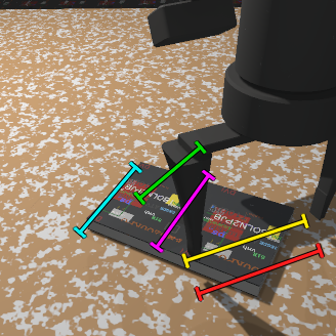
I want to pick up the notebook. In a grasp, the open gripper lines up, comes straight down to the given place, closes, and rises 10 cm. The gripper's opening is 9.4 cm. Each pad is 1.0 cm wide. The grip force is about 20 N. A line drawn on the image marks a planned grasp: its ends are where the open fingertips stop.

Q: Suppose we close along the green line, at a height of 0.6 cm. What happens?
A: A finger hits the notebook on the way in.
